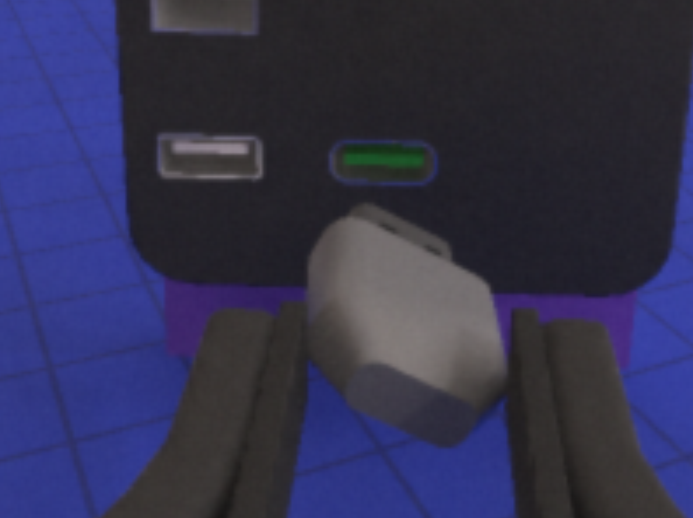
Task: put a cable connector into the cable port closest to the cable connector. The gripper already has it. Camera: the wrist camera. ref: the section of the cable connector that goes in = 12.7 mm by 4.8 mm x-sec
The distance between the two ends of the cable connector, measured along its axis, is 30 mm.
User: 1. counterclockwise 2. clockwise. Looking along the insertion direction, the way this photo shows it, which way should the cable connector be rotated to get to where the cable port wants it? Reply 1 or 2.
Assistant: 1

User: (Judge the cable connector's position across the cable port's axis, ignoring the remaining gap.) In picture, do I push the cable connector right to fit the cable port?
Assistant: No

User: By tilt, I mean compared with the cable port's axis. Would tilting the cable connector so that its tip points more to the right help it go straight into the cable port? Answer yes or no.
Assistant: yes

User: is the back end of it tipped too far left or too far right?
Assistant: right

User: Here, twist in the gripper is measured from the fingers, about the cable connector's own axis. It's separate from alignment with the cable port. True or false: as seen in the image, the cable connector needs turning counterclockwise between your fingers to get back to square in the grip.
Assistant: True
